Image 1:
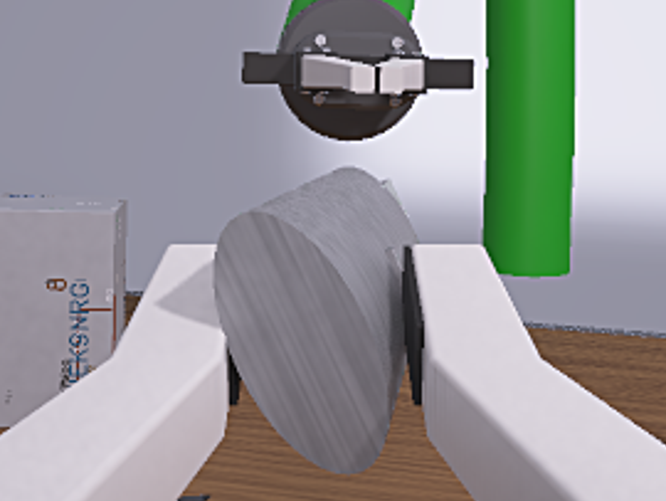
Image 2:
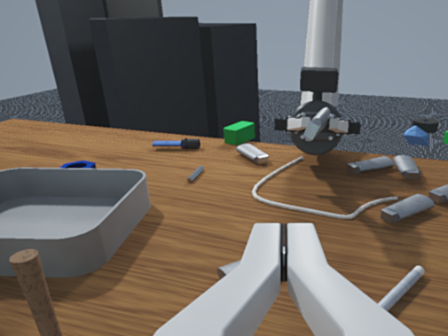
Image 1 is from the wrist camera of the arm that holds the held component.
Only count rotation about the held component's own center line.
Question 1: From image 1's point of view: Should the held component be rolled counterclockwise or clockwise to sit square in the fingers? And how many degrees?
clockwise, 26°

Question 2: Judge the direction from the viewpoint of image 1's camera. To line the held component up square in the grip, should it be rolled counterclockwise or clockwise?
clockwise

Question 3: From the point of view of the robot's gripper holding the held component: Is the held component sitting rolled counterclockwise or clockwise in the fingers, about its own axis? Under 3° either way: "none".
counterclockwise

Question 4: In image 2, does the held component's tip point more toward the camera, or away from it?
toward
